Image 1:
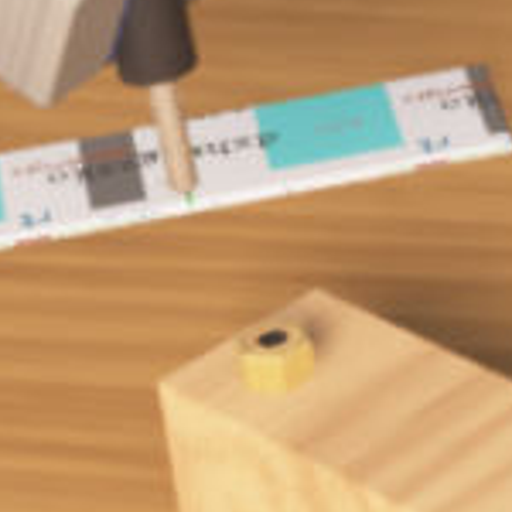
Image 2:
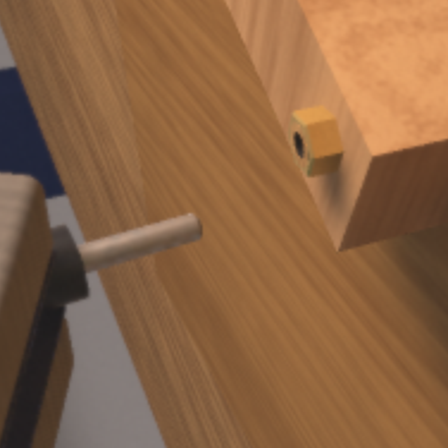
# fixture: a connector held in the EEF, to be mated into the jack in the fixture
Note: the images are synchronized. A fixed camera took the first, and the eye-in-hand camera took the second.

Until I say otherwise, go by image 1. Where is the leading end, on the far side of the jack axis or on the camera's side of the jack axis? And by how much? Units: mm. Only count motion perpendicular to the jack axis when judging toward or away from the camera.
far side, 7 mm

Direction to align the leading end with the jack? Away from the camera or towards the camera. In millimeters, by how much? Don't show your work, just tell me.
towards, 7 mm

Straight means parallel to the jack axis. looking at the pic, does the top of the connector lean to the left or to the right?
left

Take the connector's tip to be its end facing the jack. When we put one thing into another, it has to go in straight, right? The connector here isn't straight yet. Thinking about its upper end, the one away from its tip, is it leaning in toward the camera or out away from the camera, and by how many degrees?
Out away from the camera, 2 degrees.

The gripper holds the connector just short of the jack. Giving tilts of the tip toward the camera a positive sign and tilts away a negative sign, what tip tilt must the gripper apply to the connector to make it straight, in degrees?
-2°

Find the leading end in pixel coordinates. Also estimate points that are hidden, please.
(185, 188)

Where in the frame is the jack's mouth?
(272, 338)

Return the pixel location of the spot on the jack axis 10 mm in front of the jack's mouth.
(262, 273)

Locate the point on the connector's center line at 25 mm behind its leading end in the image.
(147, 18)

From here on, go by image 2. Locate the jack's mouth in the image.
(299, 145)

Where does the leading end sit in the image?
(199, 225)

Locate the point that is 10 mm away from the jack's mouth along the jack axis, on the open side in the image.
(238, 158)

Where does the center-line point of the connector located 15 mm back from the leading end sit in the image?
(97, 255)

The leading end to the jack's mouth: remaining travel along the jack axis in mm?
20 mm

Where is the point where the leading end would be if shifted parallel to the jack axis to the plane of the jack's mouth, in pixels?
(327, 194)

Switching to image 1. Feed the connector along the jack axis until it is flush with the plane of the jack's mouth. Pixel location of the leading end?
(206, 320)

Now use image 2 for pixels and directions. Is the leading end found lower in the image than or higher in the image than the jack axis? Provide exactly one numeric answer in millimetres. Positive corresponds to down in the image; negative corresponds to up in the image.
8

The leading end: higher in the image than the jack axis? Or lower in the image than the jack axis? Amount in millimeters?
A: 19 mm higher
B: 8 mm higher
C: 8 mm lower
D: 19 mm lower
C

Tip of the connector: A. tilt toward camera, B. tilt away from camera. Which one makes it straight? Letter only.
A

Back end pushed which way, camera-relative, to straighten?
Away from the camera.
